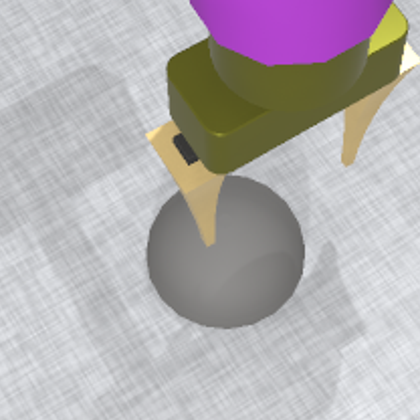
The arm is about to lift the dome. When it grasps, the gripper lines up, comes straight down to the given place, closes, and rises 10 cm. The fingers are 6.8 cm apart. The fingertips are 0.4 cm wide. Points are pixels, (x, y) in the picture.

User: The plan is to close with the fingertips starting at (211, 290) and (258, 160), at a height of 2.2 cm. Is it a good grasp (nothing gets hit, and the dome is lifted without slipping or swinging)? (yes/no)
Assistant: no
